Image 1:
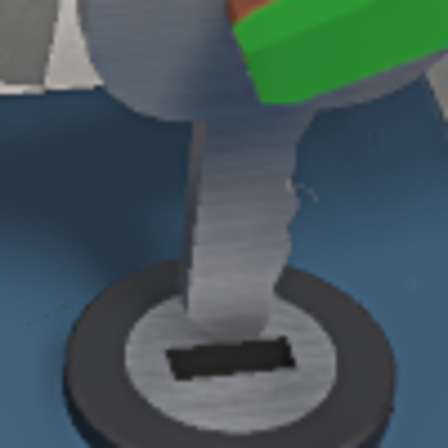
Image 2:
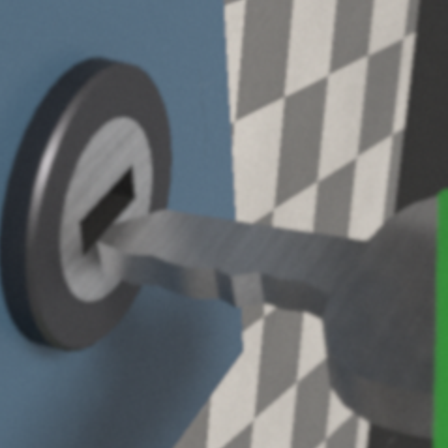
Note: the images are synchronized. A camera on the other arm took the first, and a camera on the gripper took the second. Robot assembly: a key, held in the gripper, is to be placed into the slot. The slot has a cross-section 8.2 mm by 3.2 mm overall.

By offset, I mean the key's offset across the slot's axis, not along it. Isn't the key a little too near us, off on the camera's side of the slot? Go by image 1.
No

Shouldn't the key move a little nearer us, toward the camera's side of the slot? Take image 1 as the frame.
Yes

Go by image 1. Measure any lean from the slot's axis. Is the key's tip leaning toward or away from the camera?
It's leaning away from the camera.
